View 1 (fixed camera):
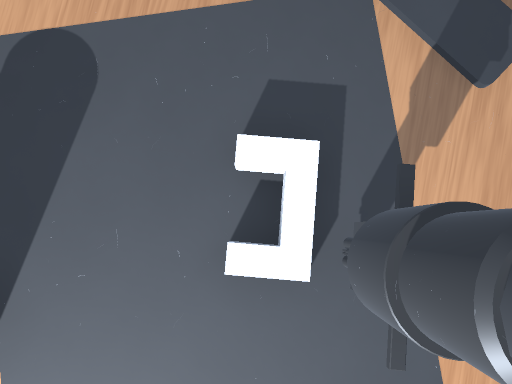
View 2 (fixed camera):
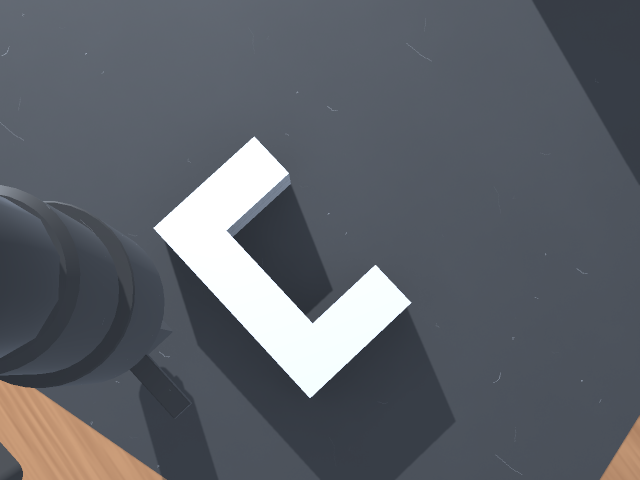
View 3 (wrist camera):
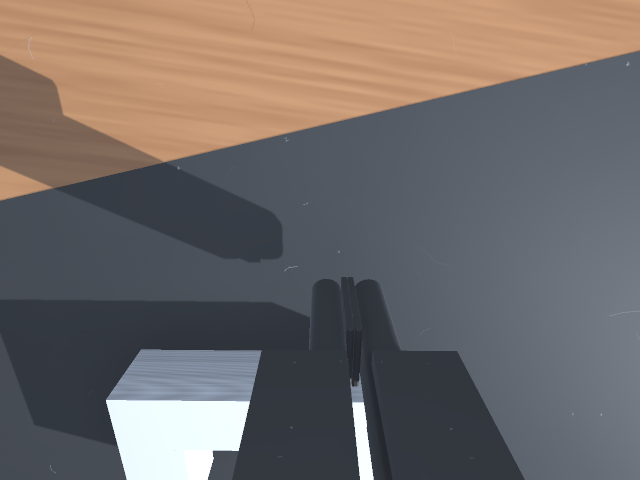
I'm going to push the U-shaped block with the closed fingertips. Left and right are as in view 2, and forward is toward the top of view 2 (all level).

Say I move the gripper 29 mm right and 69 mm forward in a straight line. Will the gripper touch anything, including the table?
Yes
